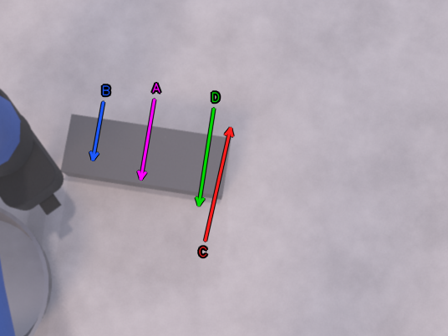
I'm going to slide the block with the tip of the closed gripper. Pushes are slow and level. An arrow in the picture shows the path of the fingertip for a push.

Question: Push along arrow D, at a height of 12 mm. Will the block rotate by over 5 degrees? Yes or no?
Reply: Yes
